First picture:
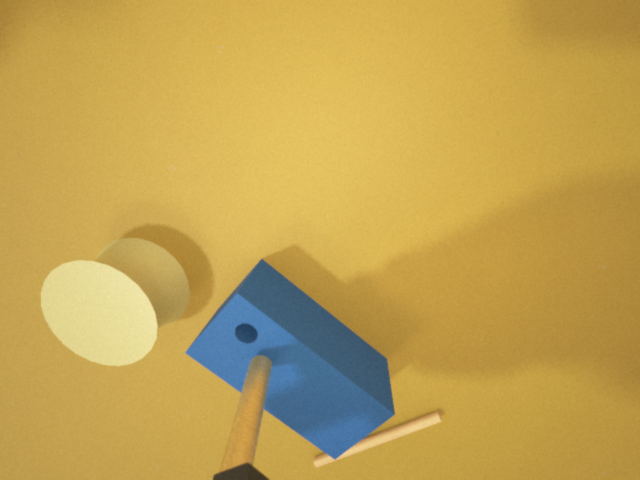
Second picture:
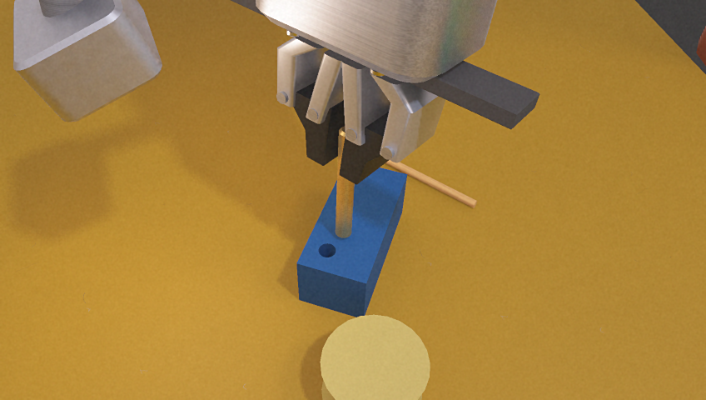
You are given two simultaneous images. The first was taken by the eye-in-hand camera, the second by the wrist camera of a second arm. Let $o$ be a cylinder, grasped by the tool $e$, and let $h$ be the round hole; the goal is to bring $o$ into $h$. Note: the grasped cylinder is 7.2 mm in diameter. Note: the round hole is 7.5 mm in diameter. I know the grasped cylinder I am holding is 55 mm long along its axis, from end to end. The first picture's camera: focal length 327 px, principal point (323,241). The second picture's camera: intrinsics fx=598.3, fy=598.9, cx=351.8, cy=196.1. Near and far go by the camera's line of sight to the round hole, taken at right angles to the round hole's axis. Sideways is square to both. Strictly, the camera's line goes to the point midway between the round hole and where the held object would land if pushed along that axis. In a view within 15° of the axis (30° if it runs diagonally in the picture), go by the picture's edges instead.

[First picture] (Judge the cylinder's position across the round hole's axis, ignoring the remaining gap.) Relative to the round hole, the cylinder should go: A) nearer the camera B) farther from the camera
A

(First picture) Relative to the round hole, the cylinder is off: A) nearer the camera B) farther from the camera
B

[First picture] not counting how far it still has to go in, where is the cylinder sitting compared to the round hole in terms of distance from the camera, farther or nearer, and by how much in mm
farther, 7 mm

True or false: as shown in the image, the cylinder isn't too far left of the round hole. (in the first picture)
True

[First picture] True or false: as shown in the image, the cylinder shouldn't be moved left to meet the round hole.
False

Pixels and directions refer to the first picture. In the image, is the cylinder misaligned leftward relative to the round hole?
No

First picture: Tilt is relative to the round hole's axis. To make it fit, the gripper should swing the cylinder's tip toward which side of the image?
Right
